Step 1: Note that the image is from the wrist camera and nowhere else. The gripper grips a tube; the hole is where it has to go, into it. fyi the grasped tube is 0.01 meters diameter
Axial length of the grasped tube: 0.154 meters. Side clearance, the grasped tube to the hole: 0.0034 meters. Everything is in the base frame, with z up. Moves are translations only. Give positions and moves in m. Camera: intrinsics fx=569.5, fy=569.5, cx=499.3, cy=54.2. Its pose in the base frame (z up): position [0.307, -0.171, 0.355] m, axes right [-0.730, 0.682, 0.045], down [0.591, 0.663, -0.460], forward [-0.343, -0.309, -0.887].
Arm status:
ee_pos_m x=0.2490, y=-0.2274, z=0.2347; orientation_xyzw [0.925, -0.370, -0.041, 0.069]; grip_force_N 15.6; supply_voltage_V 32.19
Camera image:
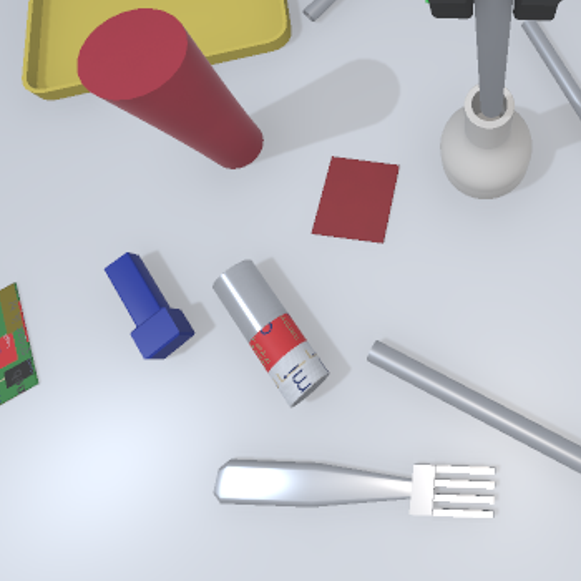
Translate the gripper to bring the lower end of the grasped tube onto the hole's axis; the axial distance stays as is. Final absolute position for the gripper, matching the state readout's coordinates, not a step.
x=0.2479, y=-0.2298, z=0.2347
